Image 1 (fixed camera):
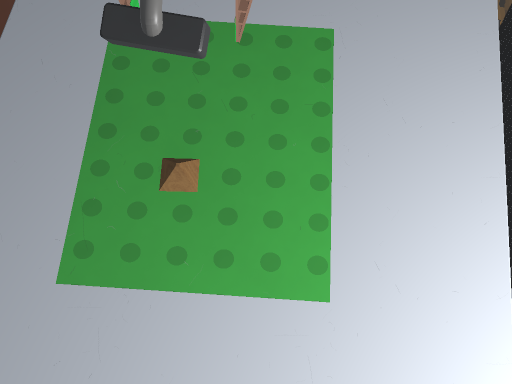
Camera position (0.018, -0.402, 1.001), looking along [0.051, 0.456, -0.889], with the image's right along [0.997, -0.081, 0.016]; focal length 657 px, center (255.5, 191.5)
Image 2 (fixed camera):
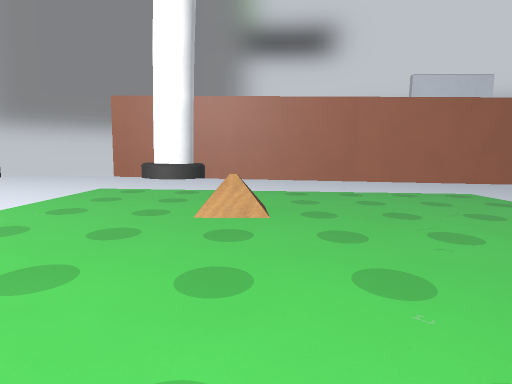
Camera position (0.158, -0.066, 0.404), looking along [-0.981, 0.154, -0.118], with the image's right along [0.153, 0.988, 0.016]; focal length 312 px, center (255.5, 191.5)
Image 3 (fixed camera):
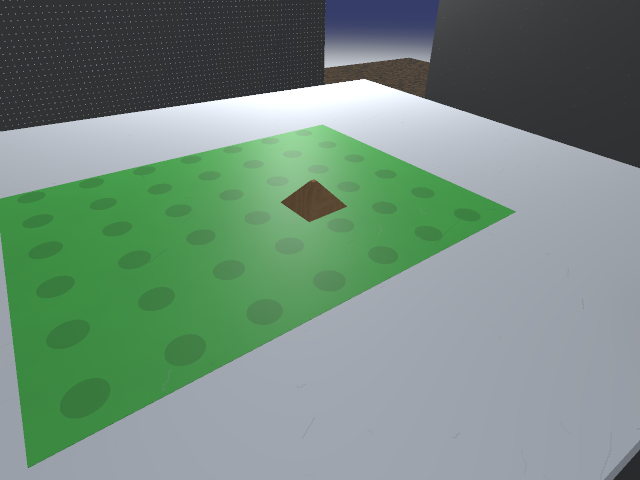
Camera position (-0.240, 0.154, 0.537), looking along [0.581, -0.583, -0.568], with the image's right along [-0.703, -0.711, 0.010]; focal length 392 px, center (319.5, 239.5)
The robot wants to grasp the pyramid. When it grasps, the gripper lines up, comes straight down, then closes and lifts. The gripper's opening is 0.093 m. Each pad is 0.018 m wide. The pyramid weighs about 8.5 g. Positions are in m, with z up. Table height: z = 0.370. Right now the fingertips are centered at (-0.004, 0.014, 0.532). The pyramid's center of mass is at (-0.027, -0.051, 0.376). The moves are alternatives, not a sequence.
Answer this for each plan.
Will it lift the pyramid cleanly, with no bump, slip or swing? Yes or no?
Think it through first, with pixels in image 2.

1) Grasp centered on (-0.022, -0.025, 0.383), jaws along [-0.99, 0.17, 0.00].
Open fingertips: (283, 202) and (274, 183)
Their height above the table: 0.013 m
Way in: clear.
Between the pads: nothing. They close 0.007 m to the side of it.
Answer: No

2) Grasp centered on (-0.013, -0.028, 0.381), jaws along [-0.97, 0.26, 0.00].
Open fingertips: (270, 208) and (278, 186)
Their height above the table: 0.011 m
Way in: clear.
Between the pads: nothing. They close 0.004 m to the side of it.
Answer: No
